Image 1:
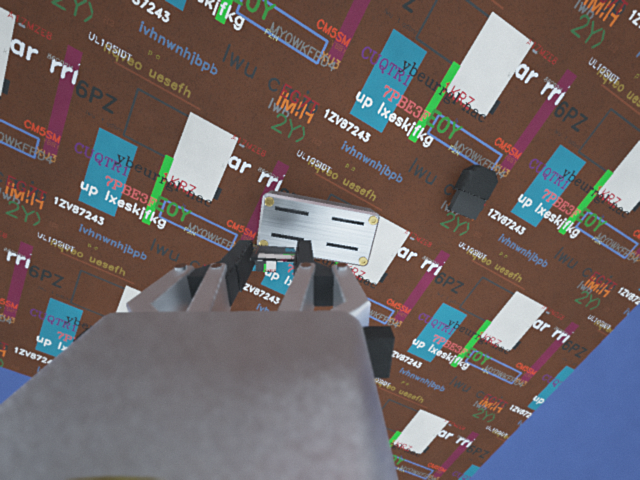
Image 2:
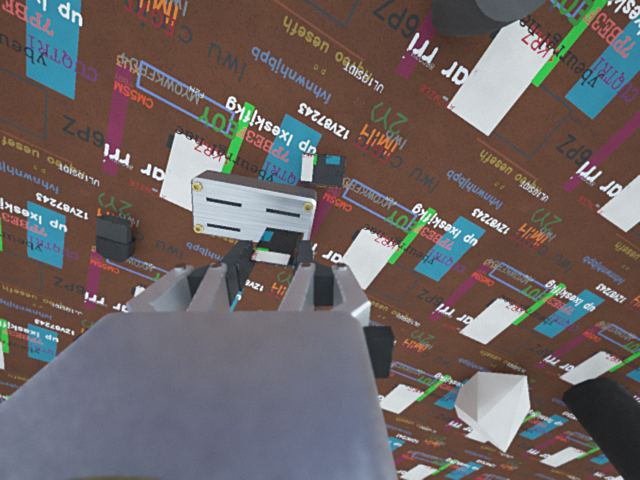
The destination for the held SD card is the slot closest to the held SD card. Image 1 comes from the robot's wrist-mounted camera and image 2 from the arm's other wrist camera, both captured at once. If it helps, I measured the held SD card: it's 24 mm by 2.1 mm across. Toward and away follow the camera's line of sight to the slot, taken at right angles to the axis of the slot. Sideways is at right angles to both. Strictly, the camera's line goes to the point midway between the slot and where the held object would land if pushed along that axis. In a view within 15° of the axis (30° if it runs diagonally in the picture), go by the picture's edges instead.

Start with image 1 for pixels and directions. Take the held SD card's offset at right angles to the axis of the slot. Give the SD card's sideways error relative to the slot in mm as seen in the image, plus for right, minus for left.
-5.2 mm

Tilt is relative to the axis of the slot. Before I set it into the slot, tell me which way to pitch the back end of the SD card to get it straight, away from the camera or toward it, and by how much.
Away from the camera by 8°

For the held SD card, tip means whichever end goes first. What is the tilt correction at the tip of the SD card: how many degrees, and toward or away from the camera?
8° toward the camera

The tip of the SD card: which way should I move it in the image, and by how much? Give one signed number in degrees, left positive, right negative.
-4°

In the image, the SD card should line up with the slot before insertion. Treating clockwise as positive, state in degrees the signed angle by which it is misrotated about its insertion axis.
-5°

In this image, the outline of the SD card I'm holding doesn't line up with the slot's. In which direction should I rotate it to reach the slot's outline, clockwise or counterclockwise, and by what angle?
Clockwise, 5°.

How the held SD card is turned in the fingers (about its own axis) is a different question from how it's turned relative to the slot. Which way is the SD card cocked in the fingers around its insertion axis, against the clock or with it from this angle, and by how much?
With the clock, 5°
